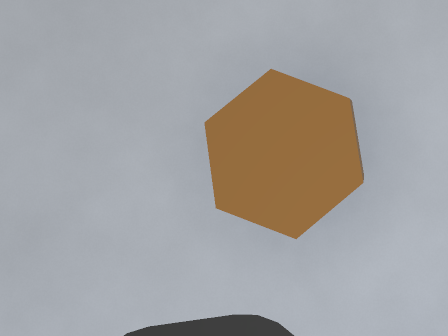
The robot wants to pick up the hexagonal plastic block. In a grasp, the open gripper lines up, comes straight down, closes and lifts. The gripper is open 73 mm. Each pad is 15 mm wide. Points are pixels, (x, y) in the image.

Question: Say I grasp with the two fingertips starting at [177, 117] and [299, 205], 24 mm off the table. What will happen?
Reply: A finger hits the hexagonal plastic block on the way in.
